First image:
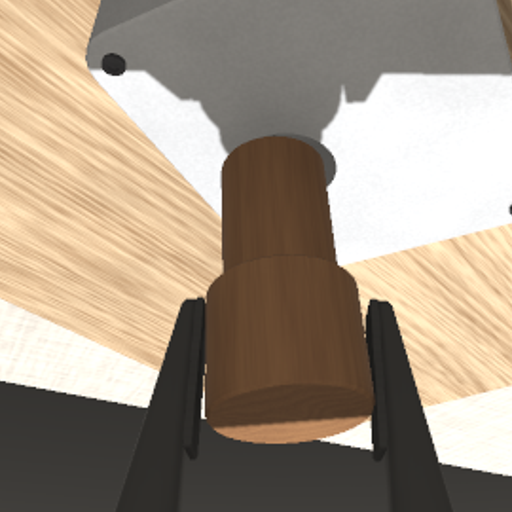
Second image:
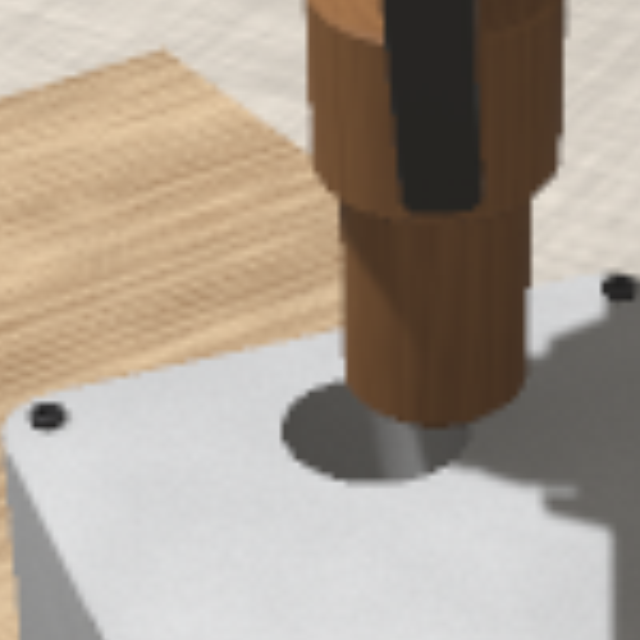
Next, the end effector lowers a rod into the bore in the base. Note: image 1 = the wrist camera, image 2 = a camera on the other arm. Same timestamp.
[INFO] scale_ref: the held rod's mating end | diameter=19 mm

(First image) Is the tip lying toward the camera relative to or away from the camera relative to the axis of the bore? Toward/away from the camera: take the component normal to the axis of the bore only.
Toward
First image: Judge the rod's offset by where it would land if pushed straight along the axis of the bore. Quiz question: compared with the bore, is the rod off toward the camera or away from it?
Toward it
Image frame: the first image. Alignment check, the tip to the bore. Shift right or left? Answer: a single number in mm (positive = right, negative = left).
2.7
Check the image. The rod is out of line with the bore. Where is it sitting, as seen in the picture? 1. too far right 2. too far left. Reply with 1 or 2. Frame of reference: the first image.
2
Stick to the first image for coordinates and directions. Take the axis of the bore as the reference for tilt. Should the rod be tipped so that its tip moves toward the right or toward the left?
Its tip should move toward the right.
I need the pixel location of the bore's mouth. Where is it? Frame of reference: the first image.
[286, 169]
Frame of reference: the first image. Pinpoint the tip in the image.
[272, 165]
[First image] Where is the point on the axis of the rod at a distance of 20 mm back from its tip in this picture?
[279, 254]
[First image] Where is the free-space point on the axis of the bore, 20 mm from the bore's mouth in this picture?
[285, 252]
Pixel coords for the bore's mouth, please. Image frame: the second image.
[375, 428]
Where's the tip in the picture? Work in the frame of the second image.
[435, 381]
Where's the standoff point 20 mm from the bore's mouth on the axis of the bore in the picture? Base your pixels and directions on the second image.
[375, 265]
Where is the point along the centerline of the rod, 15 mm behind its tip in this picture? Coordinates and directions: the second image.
[435, 264]
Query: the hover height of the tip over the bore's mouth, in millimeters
4.5 mm
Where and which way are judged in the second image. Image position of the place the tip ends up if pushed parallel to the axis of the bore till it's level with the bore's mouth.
[435, 417]
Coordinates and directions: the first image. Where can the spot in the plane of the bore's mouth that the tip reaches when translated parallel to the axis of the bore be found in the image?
[272, 147]
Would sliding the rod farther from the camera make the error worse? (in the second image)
Yes
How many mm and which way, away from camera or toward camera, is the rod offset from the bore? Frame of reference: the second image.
2.2 mm away from the camera.
